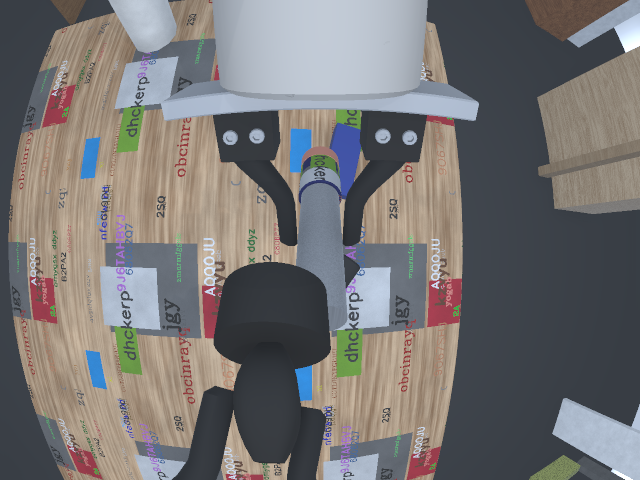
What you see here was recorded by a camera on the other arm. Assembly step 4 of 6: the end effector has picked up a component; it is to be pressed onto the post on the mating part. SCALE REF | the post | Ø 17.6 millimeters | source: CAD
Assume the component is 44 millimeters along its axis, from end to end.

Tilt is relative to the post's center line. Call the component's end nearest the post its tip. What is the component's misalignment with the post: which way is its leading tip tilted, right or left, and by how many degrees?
Left, 3 degrees
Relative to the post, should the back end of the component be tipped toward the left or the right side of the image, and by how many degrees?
Toward the left side, 3 degrees
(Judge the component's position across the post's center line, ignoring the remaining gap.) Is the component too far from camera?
No
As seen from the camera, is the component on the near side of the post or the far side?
near
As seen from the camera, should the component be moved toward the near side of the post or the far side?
far
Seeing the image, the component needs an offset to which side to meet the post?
The right
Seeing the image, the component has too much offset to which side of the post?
The left
